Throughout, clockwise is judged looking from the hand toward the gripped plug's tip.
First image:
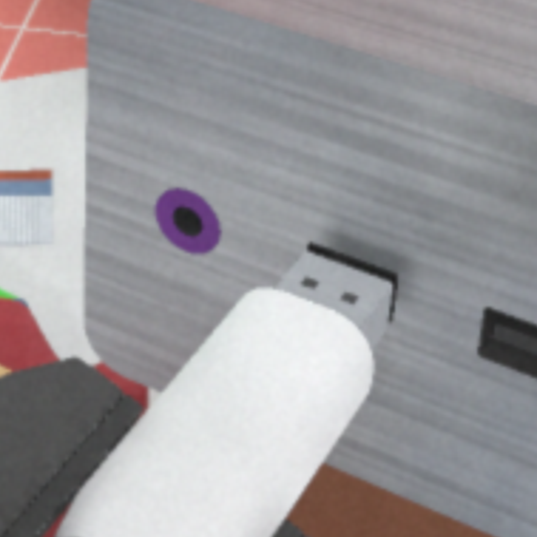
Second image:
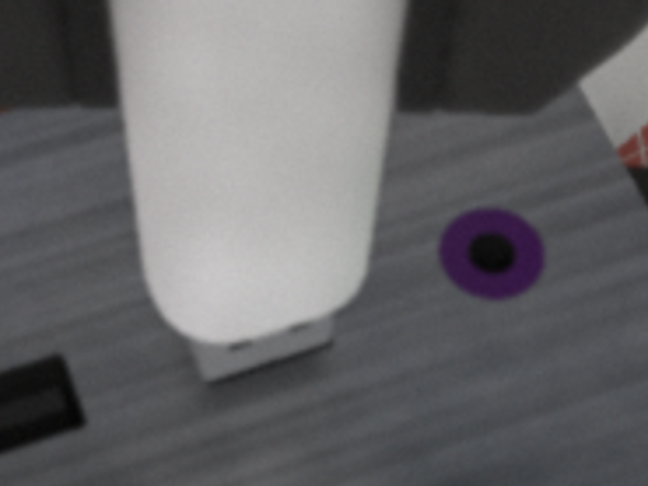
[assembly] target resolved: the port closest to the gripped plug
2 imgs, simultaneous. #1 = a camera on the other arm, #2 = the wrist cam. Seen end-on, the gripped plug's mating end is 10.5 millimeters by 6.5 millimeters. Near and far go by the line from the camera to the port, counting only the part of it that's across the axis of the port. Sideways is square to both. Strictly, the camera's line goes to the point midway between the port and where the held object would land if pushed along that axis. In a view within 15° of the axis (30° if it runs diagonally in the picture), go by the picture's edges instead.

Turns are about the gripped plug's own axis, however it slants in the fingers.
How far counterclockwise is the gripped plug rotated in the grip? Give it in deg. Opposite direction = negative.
21
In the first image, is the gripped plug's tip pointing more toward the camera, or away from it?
away
